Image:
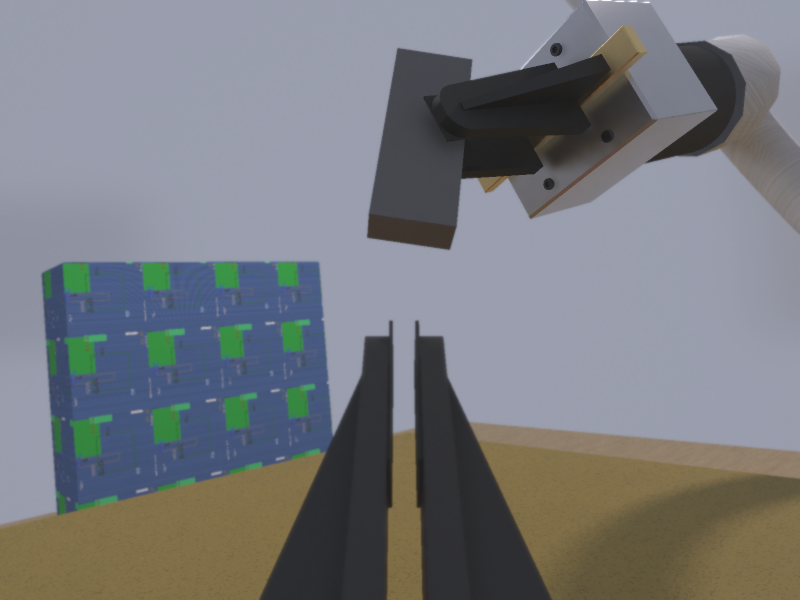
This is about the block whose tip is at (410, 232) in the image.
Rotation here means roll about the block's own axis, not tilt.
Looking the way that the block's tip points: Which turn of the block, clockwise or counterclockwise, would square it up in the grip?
counterclockwise
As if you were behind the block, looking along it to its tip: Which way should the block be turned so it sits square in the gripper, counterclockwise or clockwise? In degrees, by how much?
24° counterclockwise
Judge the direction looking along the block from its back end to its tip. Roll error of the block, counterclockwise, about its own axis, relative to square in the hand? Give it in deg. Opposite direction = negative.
-24
